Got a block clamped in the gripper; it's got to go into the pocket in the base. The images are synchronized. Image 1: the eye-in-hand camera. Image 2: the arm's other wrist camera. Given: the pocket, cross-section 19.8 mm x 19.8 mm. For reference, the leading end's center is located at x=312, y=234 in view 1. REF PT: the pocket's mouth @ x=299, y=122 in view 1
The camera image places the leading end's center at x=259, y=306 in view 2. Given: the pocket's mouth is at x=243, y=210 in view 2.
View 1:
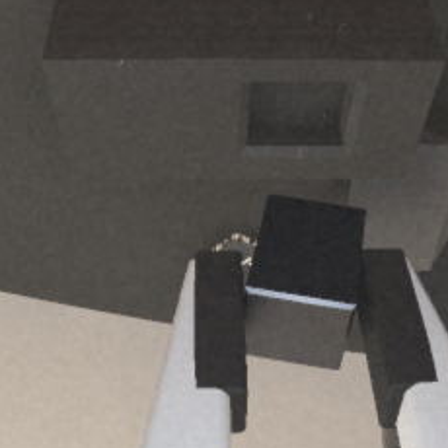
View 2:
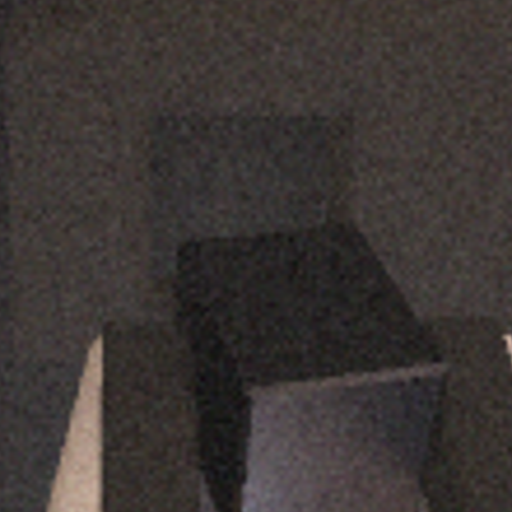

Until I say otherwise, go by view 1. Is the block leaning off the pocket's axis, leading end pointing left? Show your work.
Leading end at x=312, y=234
20 mm back along its center line: x=296, y=323
If it were straight, that would be at x=320, y=342
The difference has a component of 22.3 px left
At about 6.44 px/mm, that's 22.3 / 6.44 = 3.5 mm
Its tail end leans asin(3.5 / 20) = 10° that way, so its leading end points right
So: No

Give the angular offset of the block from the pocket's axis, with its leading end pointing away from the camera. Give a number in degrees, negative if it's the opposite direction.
17

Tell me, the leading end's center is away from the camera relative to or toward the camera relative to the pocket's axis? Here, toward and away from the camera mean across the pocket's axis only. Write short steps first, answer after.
View 1: leading end at x=312, y=234, pocket at x=299, y=122
View 2: leading end at x=259, y=306, pocket at x=243, y=210
Let g be the gap along the axis, d the offset away from view 1's camera, and s the offset to the right in view 1
s ≈ 0.5 mm
In view 1 it looks 19.2 mm out along the axis: 0.78 g + 0.62 d = 19.2
In view 2 it looks 8.7 mm out along the axis: 0.28 g - 0.95 d - 0.11 s = 8.7
Solving: g = 25.9 mm, d = -1.6 mm
So: Toward

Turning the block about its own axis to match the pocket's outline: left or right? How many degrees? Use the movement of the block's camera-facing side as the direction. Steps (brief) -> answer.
Across its leading end, its midline runs from x=268, y=227 to x=355, y=241
Matched to the pocket, that would run from x=268, y=227 to x=355, y=241
So it's rolled about 0°
So: 0°
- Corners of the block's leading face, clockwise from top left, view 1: x=272, y=194, x=362, y=208, x=348, y=270, x=265, y=257
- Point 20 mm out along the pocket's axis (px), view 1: x=307, y=210
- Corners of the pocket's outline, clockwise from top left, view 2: x=150, y=120, x=337, y=120, x=331, y=297, x=150, y=298
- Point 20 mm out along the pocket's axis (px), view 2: x=258, y=268
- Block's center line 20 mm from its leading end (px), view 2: x=330, y=446
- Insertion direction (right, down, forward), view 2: [0.00, -0.22, 0.97]
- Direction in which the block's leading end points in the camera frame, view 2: [-0.21, -0.46, 0.86]
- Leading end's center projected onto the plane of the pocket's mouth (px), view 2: x=240, y=225
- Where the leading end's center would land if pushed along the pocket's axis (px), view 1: x=301, y=116

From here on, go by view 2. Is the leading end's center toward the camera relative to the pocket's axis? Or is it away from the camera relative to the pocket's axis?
Away

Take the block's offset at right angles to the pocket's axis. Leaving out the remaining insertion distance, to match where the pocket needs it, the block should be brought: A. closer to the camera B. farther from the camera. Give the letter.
A
